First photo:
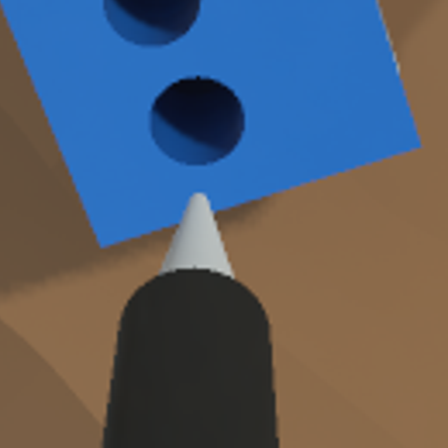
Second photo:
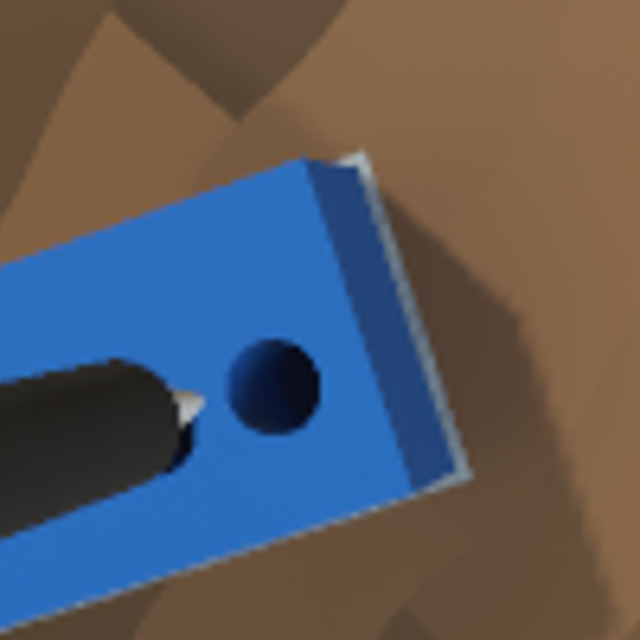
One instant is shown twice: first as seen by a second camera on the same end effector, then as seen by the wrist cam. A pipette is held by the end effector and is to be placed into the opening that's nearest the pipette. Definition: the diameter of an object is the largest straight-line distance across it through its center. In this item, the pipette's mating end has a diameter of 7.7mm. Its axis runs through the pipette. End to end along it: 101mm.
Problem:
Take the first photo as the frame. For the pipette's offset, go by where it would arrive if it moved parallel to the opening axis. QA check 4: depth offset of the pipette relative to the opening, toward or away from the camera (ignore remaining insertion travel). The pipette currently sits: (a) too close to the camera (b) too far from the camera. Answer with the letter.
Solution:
a
